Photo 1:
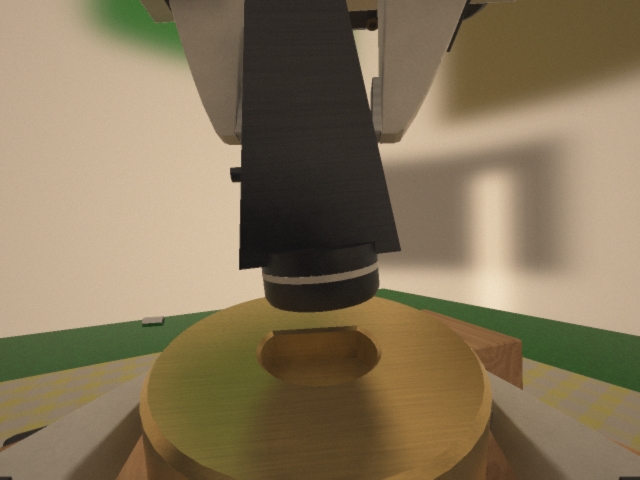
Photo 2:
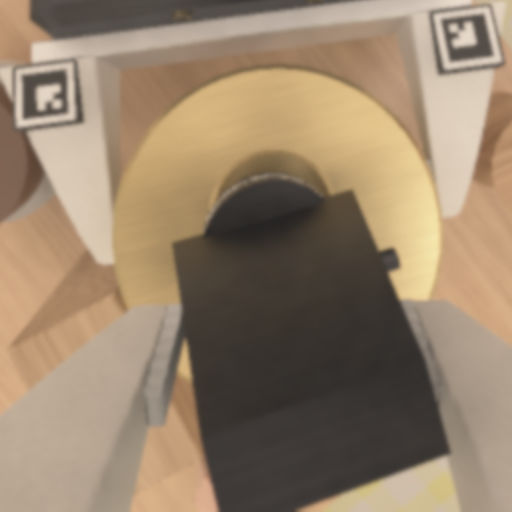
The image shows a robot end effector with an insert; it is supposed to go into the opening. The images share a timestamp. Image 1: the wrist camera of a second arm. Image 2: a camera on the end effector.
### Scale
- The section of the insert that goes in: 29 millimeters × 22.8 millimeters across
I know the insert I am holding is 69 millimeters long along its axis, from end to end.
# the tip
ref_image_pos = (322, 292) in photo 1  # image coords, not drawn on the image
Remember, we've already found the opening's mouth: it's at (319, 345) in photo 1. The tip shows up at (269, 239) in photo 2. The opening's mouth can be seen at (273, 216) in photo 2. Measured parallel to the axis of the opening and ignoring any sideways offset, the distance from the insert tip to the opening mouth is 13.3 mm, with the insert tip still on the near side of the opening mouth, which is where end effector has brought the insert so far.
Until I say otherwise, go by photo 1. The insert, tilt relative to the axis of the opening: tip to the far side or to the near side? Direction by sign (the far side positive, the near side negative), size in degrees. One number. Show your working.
If it were straight, the insert would be seen about 71° from end-on
It's seen about 74° from end-on
Its rear end leans 74 - 71 = 3° to the far side, so its tip points to the near side
Answer: -3
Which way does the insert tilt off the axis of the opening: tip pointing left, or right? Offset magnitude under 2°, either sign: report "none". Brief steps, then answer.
Tip at (322, 292)
50 mm back along its center line: (302, 90)
If it were straight, that would be at (320, 84)
The difference has a component of 17.8 px left
At about 4.24 px/mm, that's 17.8 / 4.24 = 4.2 mm
Its rear end leans asin(4.2 / 50) = 5° that way, so its tip points right
Answer: right
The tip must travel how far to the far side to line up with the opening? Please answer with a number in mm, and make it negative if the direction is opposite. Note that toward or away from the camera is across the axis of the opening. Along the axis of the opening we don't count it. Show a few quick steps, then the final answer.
Tip at (322, 292), opening at (319, 345)
Gap along the axis ≈ 13.3 mm
Pushed straight in, it lands at (323, 340)
Its miss has a component of 4.0 px to the far side
Scale that way ≈ 1.98 px/mm
Offset = 4.0 / 1.98 = 2.0 mm
Answer: -2.0
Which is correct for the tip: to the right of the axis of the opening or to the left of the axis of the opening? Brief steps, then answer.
Tip at (322, 292), opening at (319, 345)
Gap along the axis ≈ 13.3 mm
Pushed straight in, it lands at (323, 340)
Its miss has a component of 4.1 px right
Scale that way ≈ 3.84 px/mm
Offset = 4.1 / 3.84 = 1.1 mm
Answer: right
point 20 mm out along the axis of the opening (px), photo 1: (318, 269)
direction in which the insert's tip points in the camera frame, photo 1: [0.10, 0.99, 0.09]
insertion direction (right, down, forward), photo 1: [0.01, 0.99, 0.14]
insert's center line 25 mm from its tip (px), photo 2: (281, 279)
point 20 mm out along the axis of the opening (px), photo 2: (273, 235)
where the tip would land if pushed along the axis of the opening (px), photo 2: (270, 225)
